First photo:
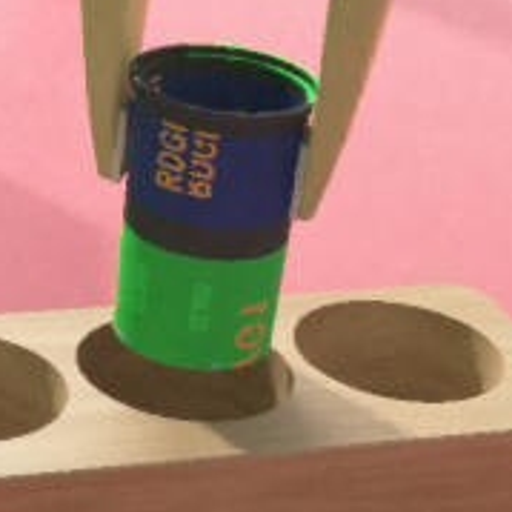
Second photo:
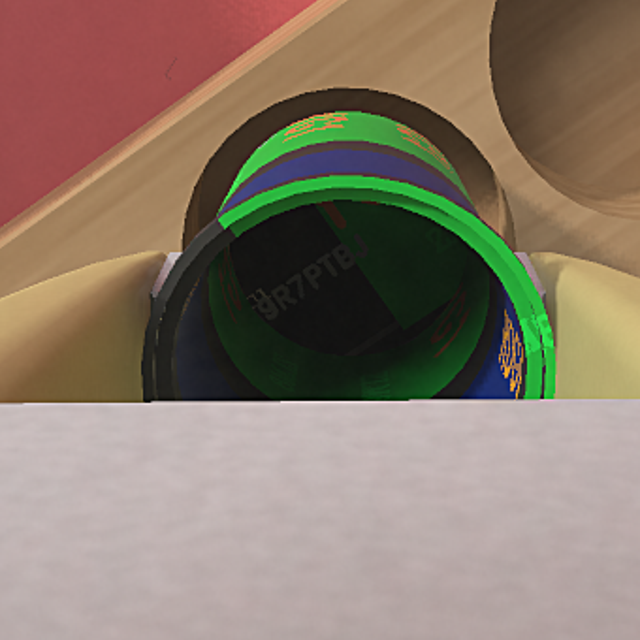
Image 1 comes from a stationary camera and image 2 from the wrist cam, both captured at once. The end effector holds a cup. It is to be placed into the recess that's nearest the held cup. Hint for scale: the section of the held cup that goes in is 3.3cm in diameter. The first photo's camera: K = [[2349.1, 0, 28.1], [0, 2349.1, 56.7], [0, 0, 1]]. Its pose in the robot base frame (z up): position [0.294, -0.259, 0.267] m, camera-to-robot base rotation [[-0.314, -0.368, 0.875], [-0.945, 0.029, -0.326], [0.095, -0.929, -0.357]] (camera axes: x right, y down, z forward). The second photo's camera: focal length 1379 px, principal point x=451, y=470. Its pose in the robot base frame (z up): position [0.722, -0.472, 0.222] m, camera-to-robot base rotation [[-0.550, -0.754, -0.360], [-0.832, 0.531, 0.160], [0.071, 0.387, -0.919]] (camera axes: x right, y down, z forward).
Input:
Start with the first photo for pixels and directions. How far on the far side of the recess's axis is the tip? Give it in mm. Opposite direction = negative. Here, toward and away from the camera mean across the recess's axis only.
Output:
4

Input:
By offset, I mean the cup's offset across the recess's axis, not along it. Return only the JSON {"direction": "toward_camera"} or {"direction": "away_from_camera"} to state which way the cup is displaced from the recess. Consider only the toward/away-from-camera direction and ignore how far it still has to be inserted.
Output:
{"direction": "away_from_camera"}

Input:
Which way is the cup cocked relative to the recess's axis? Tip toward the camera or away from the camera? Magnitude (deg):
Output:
0°

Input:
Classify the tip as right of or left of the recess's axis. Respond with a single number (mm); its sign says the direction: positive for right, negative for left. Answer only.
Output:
0

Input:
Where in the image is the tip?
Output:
x=191, y=331

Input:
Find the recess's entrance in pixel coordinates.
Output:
x=184, y=366

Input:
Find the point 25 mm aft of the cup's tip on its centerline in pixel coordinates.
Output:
x=206, y=221

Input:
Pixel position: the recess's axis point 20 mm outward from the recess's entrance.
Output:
x=196, y=279

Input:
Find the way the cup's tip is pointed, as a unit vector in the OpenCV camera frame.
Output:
[-0.09, 0.93, 0.36]

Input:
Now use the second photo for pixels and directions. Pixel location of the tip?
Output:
x=349, y=240

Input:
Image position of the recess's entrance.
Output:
x=350, y=259

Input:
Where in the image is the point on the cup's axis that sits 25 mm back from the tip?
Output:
x=350, y=292

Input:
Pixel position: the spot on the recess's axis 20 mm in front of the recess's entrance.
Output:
x=351, y=299

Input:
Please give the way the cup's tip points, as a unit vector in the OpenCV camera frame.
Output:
[-0.07, -0.39, 0.92]

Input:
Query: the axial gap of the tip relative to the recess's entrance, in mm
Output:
6

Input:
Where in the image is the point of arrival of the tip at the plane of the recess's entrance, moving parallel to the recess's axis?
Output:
x=349, y=230

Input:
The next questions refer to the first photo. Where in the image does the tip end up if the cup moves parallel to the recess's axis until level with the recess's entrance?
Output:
x=188, y=357
